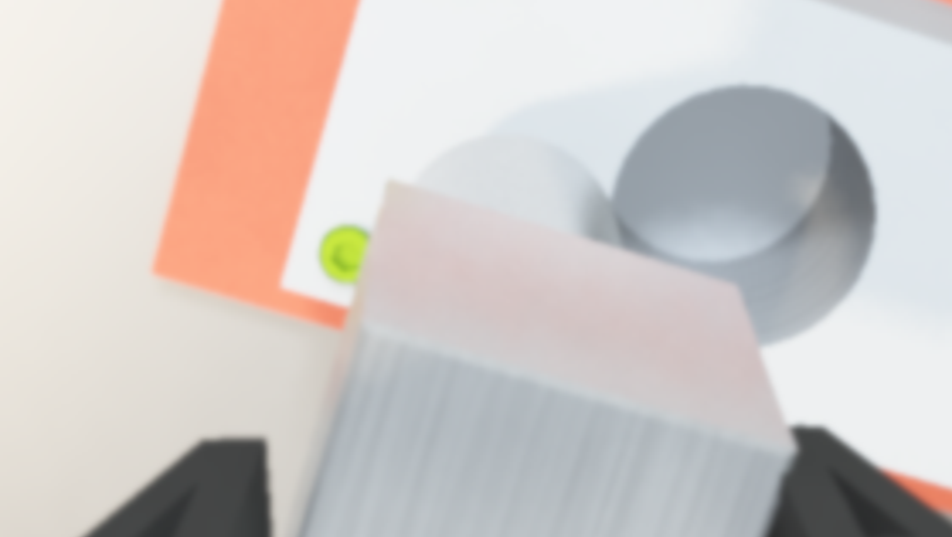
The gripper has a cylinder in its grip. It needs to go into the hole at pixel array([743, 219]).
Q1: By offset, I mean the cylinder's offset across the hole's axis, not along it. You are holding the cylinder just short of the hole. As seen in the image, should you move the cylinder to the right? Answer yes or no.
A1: Yes
